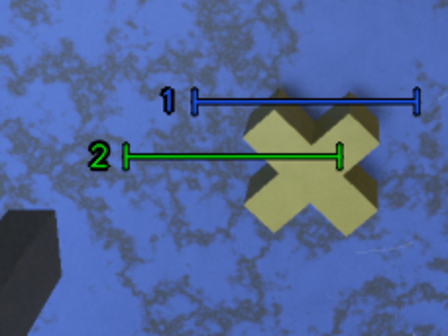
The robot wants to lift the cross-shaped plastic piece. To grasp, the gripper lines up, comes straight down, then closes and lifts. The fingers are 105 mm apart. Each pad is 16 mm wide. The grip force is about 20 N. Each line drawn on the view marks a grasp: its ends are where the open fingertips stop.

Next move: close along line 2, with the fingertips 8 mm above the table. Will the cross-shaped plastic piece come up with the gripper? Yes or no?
No
